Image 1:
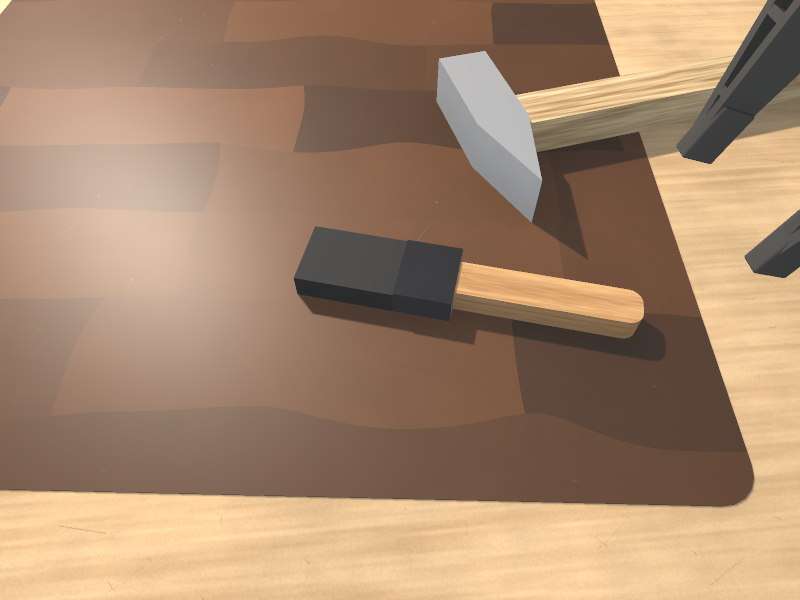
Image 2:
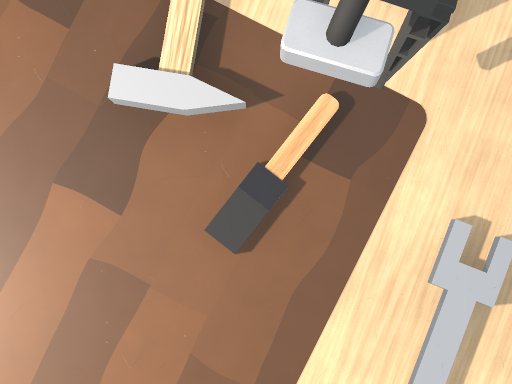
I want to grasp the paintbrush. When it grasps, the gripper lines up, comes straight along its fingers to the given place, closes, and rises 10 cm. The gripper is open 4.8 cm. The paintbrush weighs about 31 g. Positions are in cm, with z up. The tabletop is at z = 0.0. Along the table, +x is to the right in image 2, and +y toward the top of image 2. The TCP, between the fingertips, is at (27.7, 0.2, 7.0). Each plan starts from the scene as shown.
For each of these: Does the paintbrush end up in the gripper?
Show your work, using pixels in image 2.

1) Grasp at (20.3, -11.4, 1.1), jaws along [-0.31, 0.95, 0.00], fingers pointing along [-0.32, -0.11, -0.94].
Open fingertips: (237, 197) and (256, 253)
Their height above the table: 1.1 cm
Way in: a finger hits the paintbrush at (243, 187).
Answer: No

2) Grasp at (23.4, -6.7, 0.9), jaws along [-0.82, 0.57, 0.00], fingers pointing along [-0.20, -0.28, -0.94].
Open fingertips: (259, 151) and (307, 185)
Their height above the table: 0.9 cm
Way in: clear.
The fingers overlap it by 0.5 cm from their tips.
Width at the pads: 1.8 cm
Once gripped, the pads press on it head-on.
Weight: about 31 g
Center of mass: (270, 177)
The pads can hold that.
Answer: Yes

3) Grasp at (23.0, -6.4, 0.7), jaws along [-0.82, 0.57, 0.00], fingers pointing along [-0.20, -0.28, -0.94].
Open fingertips: (256, 149) and (303, 182)
Their height above the table: 0.7 cm
Way in: clear.
The fingers overlap it by 0.7 cm from their tips.
Width at the pads: 1.8 cm
Once gripped, the pads press on it head-on.
Weight: about 31 g
Center of mass: (270, 177)
The pads can hold that.
Answer: Yes

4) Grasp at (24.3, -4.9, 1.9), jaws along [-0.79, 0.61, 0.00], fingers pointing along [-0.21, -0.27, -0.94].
Open fingertips: (272, 127) and (319, 163)
Their height above the table: 1.9 cm
Way in: clear.
Between the pads: nothing. They close 0.5 cm short of it.
Answer: No

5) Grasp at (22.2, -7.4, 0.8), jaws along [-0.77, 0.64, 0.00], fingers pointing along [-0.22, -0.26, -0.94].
Open fingertips: (247, 159) and (292, 196)
Their height above the table: 0.8 cm
Way in: clear.
The fingers overlap it by 0.6 cm from their tips.
Width at the pads: 3.2 cm
Once gripped, the pads press on it head-on.
Weight: about 31 g
Center of mass: (270, 177)
The pads can hold that.
Answer: Yes

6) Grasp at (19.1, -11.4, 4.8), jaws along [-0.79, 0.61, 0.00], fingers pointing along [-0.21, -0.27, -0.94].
Open fingertips: (205, 205) and (254, 244)
Their height above the table: 4.8 cm
Way in: clear.
Between the pads: nothing. They close 3.6 cm short of it.
Answer: No
